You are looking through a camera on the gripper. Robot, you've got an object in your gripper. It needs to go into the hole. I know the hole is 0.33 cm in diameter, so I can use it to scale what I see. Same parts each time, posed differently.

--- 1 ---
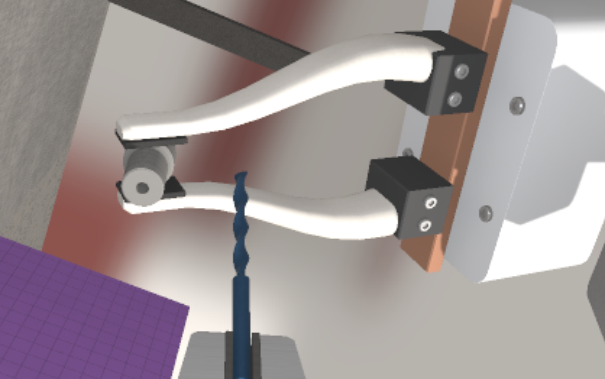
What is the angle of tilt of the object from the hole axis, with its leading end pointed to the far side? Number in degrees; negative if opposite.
-18

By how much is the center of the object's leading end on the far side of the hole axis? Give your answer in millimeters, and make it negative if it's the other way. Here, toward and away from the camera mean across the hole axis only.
-23.5

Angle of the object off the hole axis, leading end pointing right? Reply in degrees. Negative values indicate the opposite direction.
-3

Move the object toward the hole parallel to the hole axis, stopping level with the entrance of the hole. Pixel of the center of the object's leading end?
[241, 113]

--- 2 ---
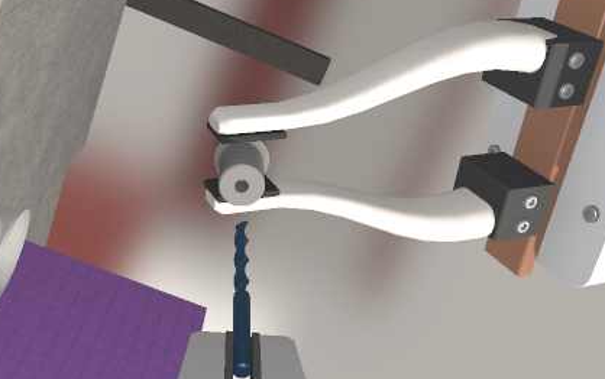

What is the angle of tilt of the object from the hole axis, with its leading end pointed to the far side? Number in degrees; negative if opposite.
0

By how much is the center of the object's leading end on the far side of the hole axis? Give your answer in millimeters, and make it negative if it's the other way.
0.0

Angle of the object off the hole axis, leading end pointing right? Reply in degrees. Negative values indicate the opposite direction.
0

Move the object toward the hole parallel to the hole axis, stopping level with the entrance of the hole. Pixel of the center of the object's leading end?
[241, 186]

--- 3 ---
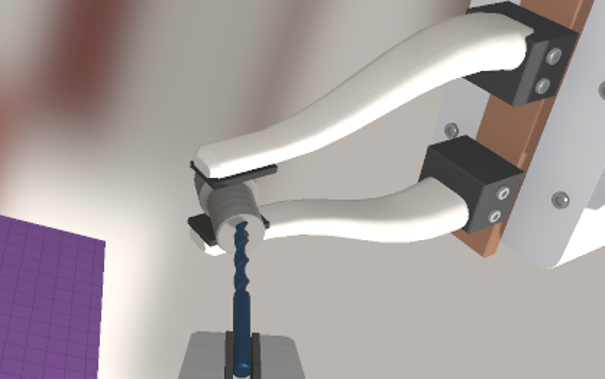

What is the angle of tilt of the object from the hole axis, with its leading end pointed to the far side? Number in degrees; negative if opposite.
10

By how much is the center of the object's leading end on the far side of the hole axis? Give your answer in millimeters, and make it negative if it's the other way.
-3.0

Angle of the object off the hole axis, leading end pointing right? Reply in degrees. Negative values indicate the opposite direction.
8

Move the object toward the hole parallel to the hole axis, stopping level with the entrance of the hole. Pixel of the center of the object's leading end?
[241, 224]

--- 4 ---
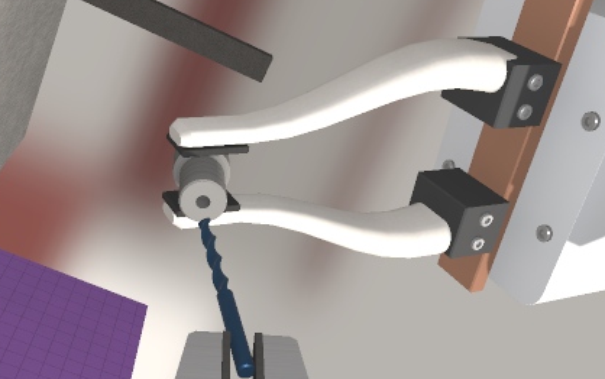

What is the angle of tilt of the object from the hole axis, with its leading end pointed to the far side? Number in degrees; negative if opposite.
-1

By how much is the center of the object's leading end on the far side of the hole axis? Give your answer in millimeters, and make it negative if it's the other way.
-1.6

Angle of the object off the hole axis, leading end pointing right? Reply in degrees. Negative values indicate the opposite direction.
-7

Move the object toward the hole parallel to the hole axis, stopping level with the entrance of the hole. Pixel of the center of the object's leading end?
[203, 195]

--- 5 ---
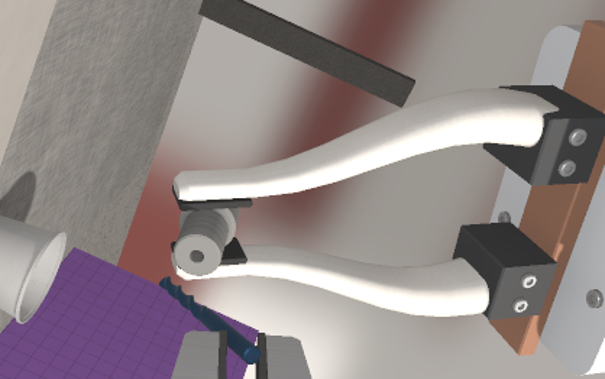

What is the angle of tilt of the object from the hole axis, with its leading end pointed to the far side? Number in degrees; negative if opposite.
26

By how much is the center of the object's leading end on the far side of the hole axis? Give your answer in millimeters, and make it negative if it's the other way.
3.2

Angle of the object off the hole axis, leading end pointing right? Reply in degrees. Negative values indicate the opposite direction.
-22

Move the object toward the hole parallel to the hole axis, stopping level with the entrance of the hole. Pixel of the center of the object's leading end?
[172, 260]

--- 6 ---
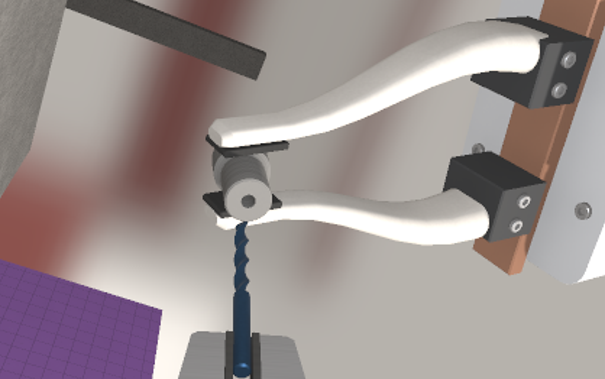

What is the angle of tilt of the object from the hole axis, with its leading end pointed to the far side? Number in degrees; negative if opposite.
1

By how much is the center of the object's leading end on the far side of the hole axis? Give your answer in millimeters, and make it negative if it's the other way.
-0.5

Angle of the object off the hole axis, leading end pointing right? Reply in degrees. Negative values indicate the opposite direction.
5

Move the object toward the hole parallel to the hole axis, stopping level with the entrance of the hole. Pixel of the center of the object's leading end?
[237, 201]

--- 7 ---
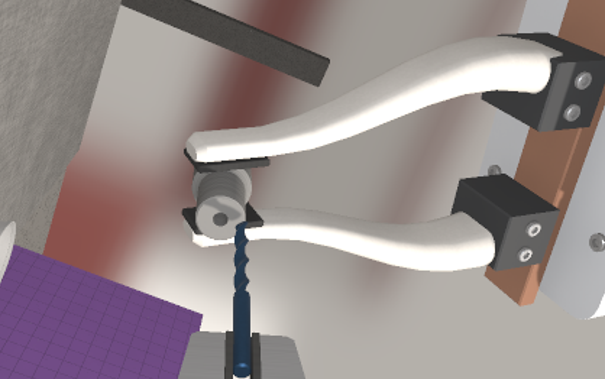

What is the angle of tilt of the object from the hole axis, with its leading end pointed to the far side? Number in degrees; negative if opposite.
0

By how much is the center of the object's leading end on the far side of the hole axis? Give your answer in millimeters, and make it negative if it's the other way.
0.2

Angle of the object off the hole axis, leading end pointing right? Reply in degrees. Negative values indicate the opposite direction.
0

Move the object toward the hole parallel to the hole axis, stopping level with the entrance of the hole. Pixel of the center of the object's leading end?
[241, 220]

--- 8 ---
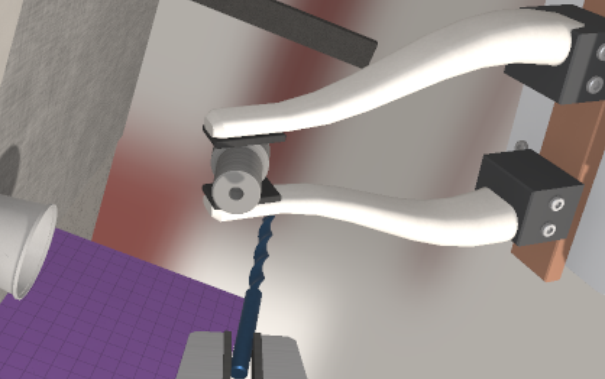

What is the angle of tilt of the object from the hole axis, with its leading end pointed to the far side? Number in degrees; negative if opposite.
-2

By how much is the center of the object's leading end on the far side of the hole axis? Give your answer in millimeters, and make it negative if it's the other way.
0.3

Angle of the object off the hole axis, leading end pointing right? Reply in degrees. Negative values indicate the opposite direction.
4

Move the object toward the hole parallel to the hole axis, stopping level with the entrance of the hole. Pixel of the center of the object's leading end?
[269, 197]
